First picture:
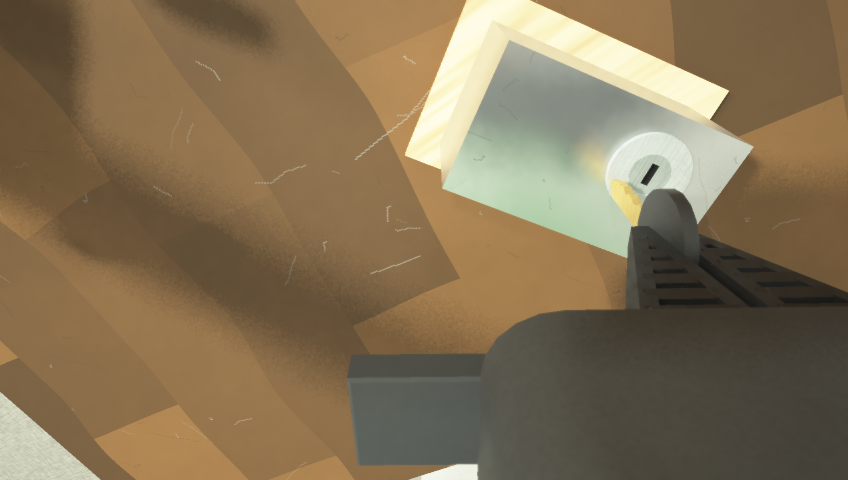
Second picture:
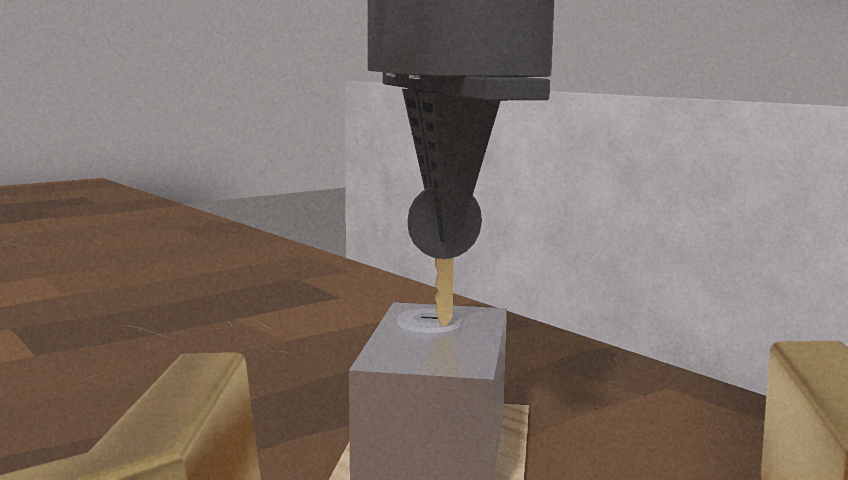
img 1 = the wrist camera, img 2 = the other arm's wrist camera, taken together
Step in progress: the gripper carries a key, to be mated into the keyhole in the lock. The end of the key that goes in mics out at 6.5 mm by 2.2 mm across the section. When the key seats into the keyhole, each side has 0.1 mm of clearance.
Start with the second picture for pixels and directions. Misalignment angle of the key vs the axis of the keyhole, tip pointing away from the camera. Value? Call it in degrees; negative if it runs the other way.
0

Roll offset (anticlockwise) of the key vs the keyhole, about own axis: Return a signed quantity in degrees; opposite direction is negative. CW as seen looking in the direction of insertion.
23

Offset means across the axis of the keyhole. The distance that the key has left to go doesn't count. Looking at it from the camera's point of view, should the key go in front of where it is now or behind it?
behind

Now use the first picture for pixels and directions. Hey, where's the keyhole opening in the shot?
[649, 174]

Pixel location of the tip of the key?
[614, 182]

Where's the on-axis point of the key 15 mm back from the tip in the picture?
[630, 204]

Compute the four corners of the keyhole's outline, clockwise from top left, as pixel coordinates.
[652, 163], [659, 166], [646, 185], [640, 183]

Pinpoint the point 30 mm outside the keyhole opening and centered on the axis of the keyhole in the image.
[693, 219]

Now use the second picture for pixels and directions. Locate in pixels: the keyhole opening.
[429, 317]

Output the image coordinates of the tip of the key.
[443, 324]

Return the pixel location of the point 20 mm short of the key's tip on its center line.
[443, 272]

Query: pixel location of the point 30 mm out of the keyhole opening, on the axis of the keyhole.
[430, 240]

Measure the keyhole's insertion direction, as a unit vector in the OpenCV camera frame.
[-0.01, 0.98, 0.21]

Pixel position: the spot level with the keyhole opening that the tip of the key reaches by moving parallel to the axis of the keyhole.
[443, 325]

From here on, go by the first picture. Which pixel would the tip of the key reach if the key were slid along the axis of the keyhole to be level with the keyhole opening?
[614, 182]
